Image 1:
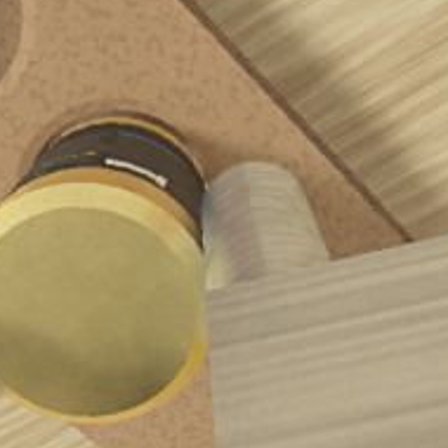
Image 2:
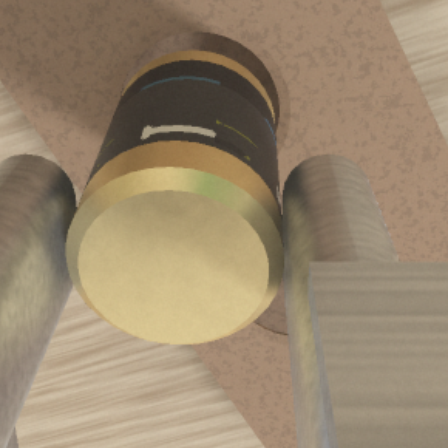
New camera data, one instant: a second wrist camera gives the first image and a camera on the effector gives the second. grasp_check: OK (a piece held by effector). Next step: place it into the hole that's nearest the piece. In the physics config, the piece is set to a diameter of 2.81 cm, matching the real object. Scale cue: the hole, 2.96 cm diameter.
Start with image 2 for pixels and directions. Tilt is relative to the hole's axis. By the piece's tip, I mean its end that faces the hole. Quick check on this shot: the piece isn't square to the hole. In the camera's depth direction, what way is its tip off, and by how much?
Toward the camera, 6.2°
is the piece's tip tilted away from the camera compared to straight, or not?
no
